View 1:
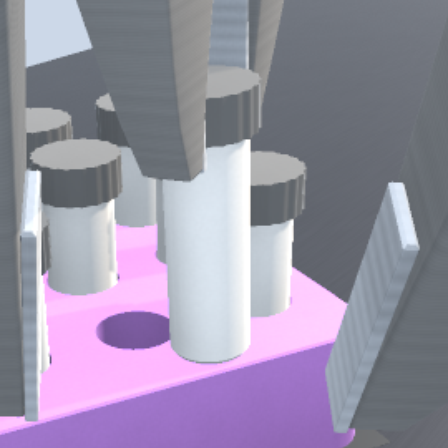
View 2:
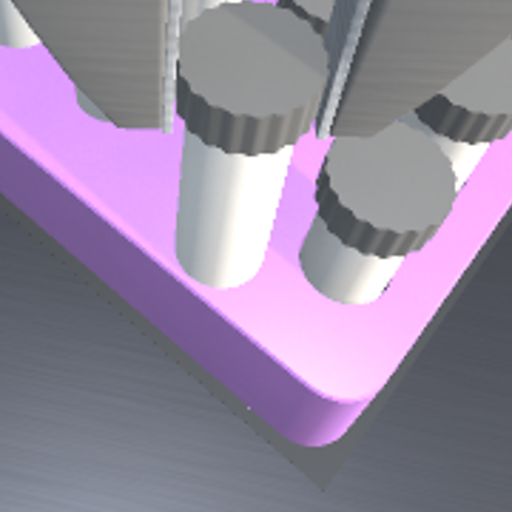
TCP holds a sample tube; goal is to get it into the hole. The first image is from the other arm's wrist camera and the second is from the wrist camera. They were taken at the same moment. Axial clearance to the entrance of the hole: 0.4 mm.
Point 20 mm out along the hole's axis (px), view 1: (132,238)
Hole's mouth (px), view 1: (135,329)
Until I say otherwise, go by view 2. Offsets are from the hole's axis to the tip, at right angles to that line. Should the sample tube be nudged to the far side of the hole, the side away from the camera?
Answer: Yes
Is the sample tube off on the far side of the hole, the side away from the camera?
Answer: No
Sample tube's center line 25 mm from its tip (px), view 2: (232,171)
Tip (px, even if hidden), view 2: (218,249)
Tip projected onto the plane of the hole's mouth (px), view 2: (218,250)
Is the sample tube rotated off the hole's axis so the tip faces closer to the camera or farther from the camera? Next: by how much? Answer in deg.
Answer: 1° closer
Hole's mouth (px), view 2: (222,169)
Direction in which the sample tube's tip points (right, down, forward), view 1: [0.10, 0.85, 0.51]
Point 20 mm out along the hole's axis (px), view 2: (236,106)
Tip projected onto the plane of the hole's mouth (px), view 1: (210,347)
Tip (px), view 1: (210,345)
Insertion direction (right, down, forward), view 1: [0.06, 0.86, 0.50]
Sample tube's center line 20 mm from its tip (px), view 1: (207,252)
